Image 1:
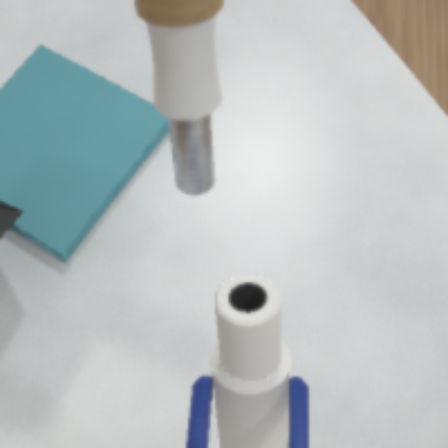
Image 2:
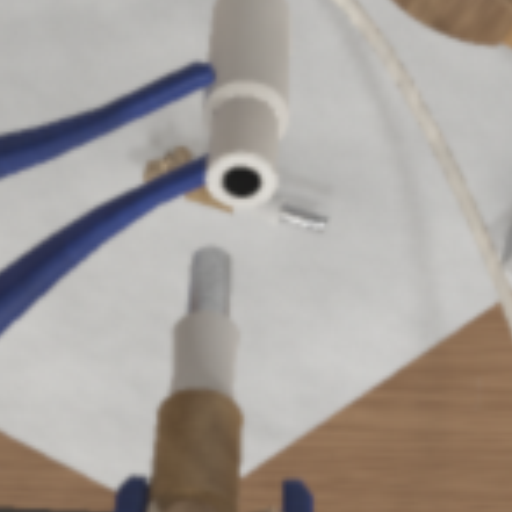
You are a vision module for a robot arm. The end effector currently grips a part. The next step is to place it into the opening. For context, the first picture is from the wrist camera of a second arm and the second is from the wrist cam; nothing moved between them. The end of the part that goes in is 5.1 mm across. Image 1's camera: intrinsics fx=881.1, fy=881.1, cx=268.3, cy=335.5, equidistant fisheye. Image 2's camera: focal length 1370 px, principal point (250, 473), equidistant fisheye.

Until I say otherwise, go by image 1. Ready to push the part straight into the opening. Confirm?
No. Shift the part 5.9 mm right. Then guide it straight in.
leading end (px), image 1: (195, 182)
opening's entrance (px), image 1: (247, 297)
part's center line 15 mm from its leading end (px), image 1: (186, 87)
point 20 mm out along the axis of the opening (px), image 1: (243, 197)
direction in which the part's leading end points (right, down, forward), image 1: [0.01, 0.60, 0.80]
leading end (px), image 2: (211, 260)
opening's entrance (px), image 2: (241, 182)
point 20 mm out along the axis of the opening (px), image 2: (236, 277)
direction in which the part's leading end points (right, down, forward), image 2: [0.03, -0.76, 0.65]
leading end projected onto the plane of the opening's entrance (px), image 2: (220, 151)
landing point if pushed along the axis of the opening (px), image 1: (207, 298)
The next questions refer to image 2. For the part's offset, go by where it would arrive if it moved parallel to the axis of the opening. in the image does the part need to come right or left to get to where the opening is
right
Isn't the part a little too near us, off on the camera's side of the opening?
Yes
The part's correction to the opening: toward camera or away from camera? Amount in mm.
Away from camera, 5.0 mm.
